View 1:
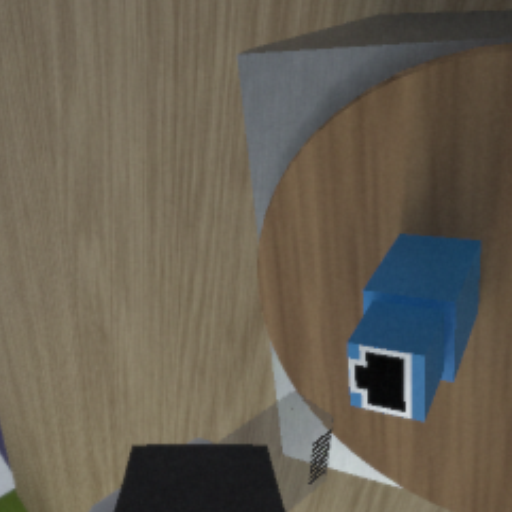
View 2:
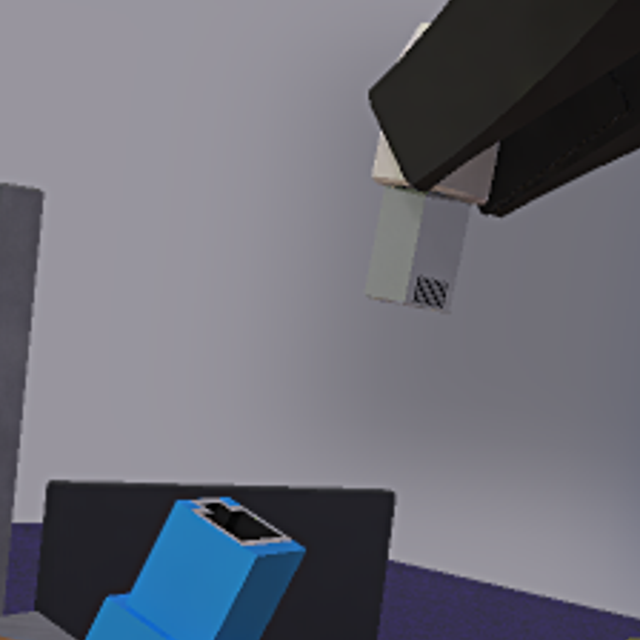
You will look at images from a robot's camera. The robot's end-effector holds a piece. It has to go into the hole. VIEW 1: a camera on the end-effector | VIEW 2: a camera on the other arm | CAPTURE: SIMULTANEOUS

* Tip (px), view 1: (311, 434)
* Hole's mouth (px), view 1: (385, 382)
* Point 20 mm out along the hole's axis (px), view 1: (350, 454)
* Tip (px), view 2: (406, 305)
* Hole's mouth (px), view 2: (242, 525)
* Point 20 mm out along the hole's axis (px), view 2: (310, 394)
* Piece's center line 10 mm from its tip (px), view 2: (421, 230)
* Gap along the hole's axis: 3.39 cm
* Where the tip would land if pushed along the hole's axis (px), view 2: (294, 520)
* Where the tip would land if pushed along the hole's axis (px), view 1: (383, 308)
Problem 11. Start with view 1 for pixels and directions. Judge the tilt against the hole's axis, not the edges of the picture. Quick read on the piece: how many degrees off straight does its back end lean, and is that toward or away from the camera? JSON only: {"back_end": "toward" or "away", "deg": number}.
{"back_end": "away", "deg": 6}
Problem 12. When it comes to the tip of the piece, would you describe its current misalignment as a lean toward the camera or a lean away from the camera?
Toward
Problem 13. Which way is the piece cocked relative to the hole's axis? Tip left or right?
Right
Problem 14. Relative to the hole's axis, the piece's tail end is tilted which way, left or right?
Left
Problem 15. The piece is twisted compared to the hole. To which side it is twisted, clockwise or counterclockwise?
Clockwise
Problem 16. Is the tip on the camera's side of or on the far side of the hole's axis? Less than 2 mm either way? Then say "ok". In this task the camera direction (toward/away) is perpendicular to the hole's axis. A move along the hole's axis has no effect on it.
Camera's side
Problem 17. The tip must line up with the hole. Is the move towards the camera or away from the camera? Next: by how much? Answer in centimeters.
Away, 1.42 cm
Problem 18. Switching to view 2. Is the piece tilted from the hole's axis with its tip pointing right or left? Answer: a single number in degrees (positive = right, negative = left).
16
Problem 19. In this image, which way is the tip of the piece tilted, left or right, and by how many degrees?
Right, 16 degrees
